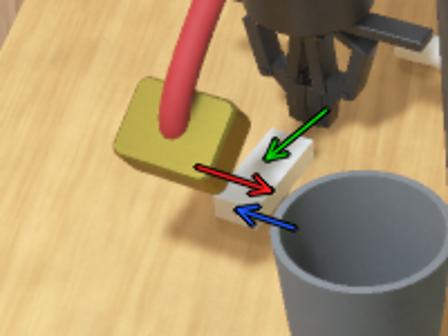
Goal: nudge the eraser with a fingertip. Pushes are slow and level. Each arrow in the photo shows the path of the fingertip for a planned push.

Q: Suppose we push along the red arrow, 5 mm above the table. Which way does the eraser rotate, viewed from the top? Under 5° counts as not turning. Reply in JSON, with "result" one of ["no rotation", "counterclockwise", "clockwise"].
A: {"result": "counterclockwise"}
